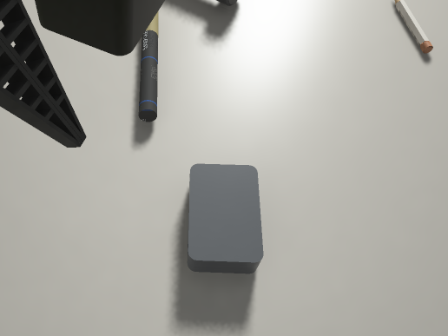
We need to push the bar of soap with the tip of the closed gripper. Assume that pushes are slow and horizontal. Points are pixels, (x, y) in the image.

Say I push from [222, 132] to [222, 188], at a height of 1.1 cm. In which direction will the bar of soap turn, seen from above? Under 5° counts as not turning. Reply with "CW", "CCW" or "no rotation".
no rotation
